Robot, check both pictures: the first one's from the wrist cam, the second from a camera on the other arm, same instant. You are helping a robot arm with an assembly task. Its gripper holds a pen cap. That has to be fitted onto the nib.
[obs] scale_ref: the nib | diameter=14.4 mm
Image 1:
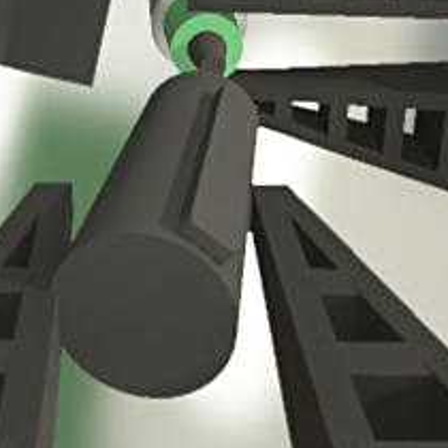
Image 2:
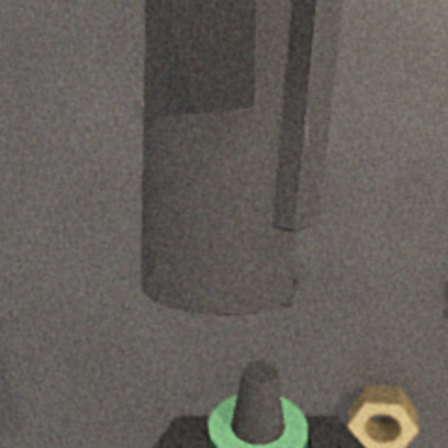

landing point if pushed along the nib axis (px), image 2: (217, 356)
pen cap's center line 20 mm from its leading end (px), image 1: (181, 185)
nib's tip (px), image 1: (212, 68)
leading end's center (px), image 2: (216, 288)
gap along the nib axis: 10.2 mm
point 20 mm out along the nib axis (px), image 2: (264, 225)
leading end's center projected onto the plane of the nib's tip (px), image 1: (194, 97)
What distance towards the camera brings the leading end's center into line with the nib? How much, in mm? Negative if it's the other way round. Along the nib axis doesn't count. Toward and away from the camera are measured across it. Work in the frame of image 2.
2.9
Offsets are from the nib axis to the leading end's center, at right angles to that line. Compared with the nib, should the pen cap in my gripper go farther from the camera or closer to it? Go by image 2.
It should go closer to the camera.
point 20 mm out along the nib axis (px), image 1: (229, 121)
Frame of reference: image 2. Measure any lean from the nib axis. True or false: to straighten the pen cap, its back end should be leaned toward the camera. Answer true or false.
true
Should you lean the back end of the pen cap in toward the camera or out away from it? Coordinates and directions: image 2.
toward
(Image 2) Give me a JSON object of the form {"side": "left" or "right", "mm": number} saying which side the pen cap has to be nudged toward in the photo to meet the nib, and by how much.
{"side": "right", "mm": 5.4}
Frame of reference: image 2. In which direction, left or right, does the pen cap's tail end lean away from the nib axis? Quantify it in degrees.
3° right
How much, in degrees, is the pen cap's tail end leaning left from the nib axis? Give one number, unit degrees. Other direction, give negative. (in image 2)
-3
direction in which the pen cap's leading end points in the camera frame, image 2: [-0.06, 0.95, 0.31]
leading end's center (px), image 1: (200, 124)
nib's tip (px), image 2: (259, 371)
